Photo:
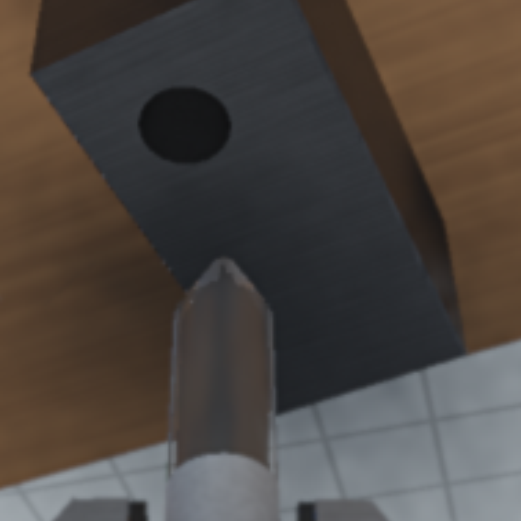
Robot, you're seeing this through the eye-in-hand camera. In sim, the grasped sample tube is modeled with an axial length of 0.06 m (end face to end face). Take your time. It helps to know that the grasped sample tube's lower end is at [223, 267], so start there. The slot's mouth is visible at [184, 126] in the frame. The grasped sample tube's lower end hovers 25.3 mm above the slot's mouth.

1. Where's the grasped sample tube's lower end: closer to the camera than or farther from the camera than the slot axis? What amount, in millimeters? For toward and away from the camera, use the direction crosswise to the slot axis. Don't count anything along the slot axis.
2.6 mm closer
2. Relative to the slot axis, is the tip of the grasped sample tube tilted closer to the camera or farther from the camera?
farther
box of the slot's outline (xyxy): [138, 86, 231, 164]
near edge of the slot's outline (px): [184, 86]
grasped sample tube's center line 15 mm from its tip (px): [223, 372]
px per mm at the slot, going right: 9.1
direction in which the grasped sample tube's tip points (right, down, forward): [-0.02, -0.74, 0.68]
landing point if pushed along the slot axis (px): [223, 107]
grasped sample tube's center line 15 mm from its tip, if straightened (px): [224, 384]
